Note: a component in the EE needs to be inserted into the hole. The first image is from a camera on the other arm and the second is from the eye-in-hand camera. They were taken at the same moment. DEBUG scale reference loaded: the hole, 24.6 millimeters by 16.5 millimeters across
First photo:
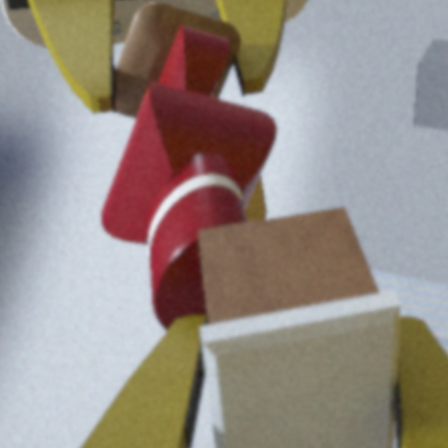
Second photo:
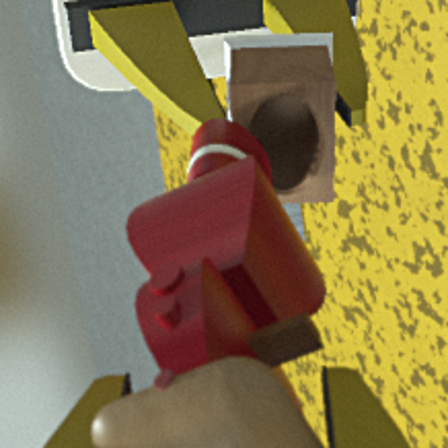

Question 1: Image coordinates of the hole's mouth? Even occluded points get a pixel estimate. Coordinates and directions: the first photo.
(277, 292)

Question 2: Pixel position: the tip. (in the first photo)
(204, 286)

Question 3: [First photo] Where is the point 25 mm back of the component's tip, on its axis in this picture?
(191, 195)

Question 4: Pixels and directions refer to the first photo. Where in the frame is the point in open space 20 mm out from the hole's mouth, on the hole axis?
(258, 217)

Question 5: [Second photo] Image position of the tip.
(232, 160)

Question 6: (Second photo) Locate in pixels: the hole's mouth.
(283, 146)

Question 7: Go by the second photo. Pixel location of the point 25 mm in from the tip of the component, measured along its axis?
(230, 227)

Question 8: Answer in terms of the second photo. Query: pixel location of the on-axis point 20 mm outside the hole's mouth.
(287, 196)

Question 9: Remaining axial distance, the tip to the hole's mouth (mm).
2 mm

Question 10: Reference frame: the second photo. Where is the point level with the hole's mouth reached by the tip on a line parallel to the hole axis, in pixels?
(232, 155)

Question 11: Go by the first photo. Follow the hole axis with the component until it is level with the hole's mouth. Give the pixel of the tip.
(205, 296)

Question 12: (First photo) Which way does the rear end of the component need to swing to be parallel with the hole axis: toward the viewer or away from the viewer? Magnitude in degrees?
0.0°

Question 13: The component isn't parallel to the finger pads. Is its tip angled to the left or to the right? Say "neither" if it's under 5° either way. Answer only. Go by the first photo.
neither

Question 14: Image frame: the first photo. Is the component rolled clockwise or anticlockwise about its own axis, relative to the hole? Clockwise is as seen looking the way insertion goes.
anticlockwise

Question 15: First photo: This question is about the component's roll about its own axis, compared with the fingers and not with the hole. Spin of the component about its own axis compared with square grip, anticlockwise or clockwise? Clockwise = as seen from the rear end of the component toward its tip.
anticlockwise

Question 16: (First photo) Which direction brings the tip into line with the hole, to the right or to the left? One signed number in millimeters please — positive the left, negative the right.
-11

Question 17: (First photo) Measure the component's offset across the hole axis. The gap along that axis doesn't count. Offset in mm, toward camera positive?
3 mm

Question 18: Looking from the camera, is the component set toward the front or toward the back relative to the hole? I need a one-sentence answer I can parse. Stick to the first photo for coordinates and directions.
It is set toward the front.

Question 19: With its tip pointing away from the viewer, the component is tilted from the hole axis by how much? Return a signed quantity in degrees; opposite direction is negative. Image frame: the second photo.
0.0

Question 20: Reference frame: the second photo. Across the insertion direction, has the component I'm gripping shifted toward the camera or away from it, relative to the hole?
It has shifted away from the camera.

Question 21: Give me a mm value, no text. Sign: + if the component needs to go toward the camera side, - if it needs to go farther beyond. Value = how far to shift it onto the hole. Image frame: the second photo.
2
